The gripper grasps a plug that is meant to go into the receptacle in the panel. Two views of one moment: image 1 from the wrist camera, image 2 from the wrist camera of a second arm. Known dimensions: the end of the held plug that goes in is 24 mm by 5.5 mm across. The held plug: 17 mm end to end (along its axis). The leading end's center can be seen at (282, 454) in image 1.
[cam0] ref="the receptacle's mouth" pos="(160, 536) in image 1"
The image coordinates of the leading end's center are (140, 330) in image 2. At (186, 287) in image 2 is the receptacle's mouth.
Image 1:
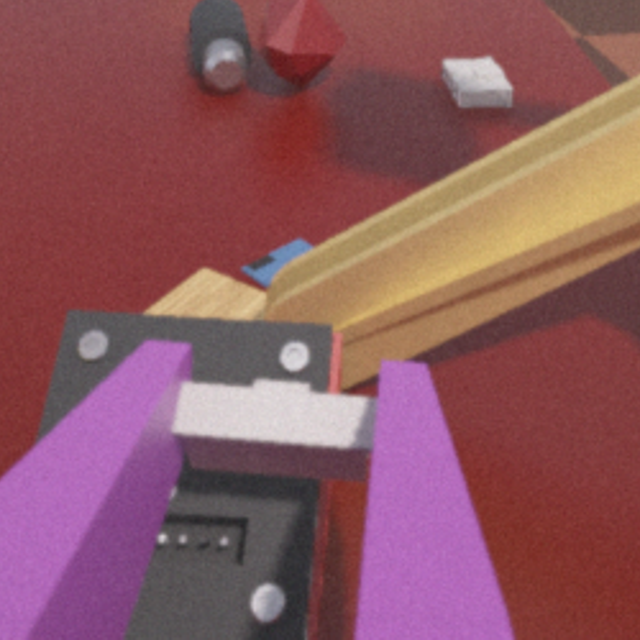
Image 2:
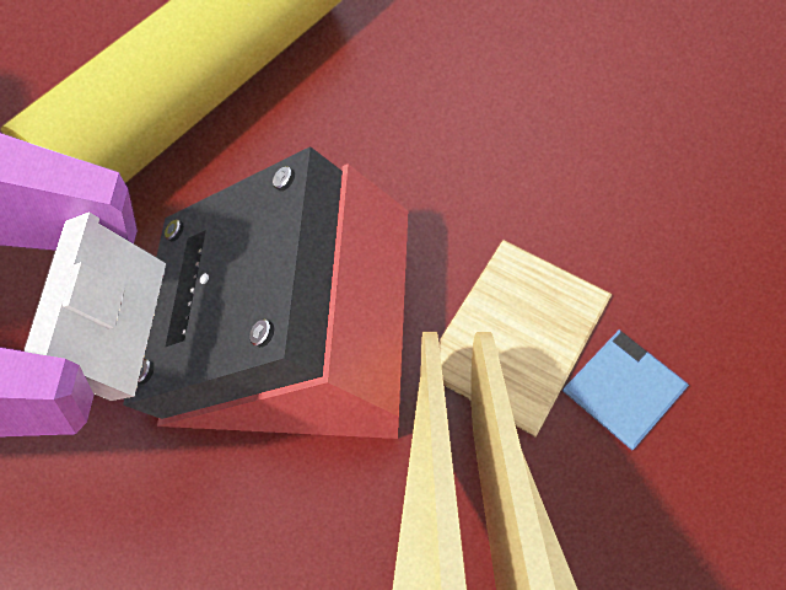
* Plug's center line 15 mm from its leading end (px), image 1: (277, 419)
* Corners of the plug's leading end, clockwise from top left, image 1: (200, 425), (369, 439), (365, 483), (192, 468)
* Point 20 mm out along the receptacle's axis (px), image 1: (138, 515)
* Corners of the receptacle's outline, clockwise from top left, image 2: (187, 238), (206, 229), (184, 340), (164, 347)
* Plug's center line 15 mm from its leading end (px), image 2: (65, 292)
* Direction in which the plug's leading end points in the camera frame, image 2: [0.55, 0.43, 0.72]
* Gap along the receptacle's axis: 13.1 mm
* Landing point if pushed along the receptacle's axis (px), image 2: (202, 357)
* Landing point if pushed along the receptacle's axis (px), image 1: (286, 471)

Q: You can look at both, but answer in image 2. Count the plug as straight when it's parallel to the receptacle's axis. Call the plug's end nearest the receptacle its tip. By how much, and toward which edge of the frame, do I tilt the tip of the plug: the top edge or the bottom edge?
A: 3° toward the top edge

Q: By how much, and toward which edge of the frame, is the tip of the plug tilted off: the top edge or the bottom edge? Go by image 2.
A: 3° toward the bottom edge

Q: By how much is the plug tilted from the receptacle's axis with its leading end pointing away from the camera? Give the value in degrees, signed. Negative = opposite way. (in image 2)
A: 4

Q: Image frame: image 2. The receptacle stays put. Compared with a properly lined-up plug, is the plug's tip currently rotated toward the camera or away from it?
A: The tip is rotated 4° away from the camera.

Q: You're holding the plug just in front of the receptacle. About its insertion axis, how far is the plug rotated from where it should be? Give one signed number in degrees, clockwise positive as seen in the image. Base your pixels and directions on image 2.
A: +2°

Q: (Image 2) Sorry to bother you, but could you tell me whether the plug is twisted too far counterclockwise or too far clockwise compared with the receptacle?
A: Clockwise

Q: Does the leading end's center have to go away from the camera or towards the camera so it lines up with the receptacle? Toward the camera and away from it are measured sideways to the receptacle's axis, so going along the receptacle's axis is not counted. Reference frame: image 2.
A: Away

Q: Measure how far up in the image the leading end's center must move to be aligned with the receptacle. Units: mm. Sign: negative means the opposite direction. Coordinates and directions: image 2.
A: 10.4

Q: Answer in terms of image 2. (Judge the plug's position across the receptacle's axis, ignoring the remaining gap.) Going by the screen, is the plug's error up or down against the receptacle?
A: The error is down on the screen.
